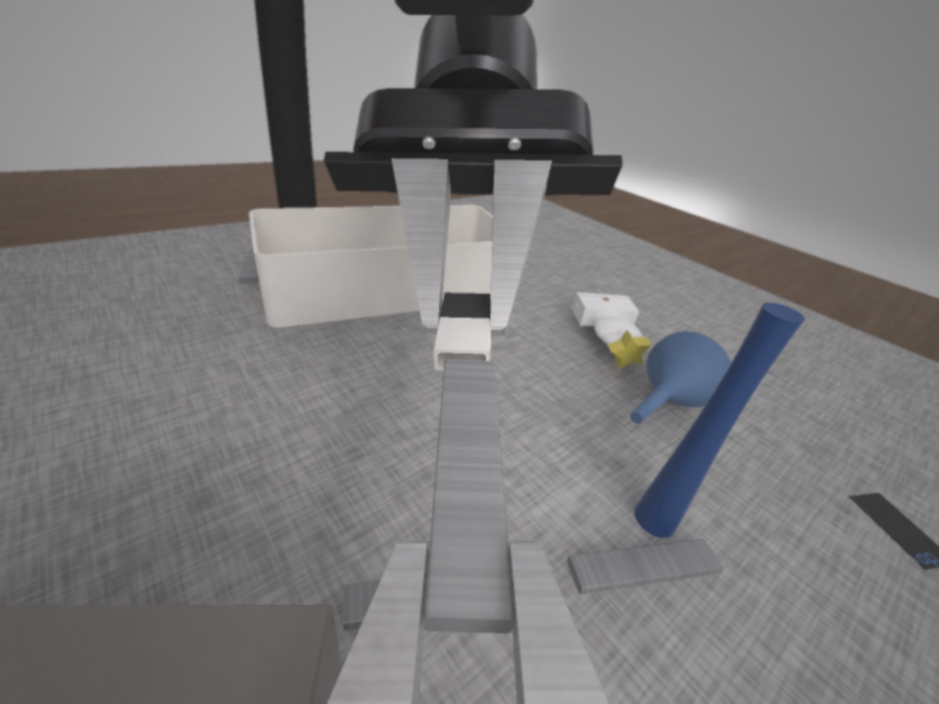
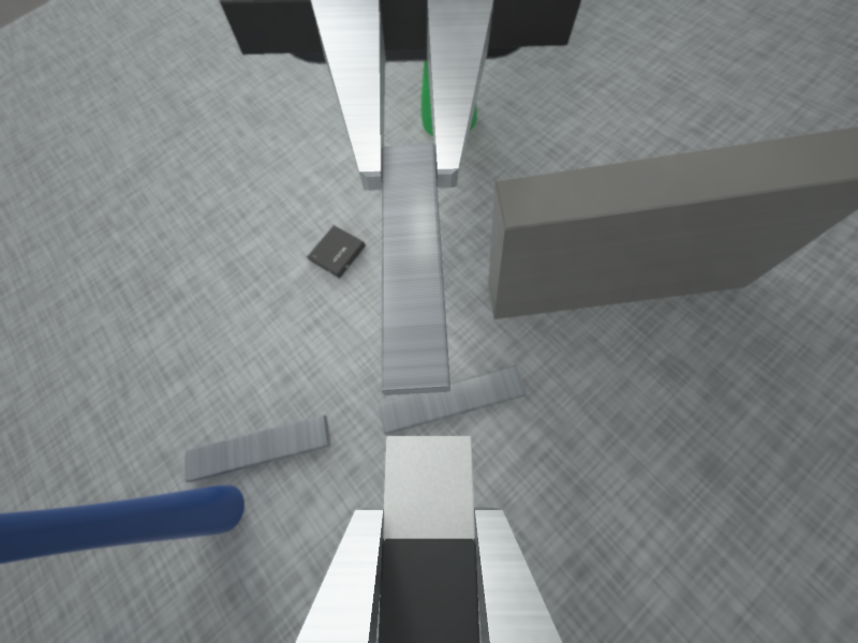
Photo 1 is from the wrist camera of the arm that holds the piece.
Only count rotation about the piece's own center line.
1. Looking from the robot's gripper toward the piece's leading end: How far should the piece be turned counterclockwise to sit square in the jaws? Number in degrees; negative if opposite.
4
